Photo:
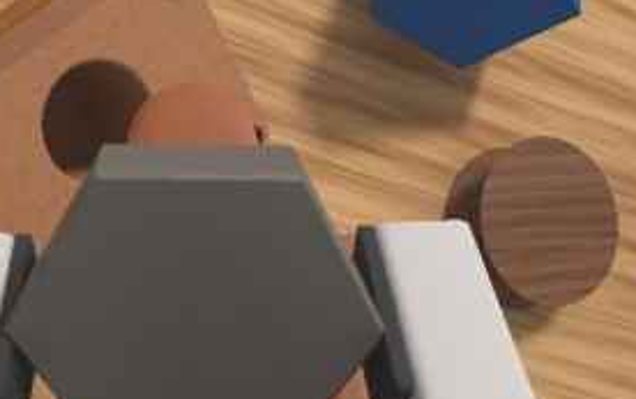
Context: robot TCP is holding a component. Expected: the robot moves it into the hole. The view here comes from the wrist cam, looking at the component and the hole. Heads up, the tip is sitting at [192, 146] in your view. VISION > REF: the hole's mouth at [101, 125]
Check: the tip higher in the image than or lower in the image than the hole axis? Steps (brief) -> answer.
Tip at [192, 146], hole at [101, 125]
Gap along the axis ≈ 38.6 mm
Pushed straight in, it lands at [104, 130]
Its miss has a component of 4.5 px down in the image
Scale that way ≈ 4.33 px/mm
Offset = 4.5 / 4.33 = 1.0 mm
So: lower
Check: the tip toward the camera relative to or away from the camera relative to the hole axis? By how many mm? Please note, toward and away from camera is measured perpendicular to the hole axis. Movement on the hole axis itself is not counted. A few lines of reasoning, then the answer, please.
Tip at [192, 146], hole at [101, 125]
Gap along the axis ≈ 38.6 mm
Pushed straight in, it lands at [104, 130]
Its miss has a component of 3.5 px away from the camera
Scale that way ≈ 3.87 px/mm
Offset = 3.5 / 3.87 = 0.9 mm
So: away, 0.9 mm
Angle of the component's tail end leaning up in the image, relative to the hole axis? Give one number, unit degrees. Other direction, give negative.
-16
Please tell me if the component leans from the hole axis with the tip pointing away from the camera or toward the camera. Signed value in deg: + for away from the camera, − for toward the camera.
30
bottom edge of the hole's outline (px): [91, 186]
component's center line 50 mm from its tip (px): [194, 253]
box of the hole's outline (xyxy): [43, 61, 154, 186]
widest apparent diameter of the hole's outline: 125 px
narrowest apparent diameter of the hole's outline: 111 px
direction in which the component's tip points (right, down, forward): [-0.01, -0.44, 0.90]
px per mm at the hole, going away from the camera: 3.9
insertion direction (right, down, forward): [-0.54, -0.23, 0.81]
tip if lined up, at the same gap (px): [189, 140]
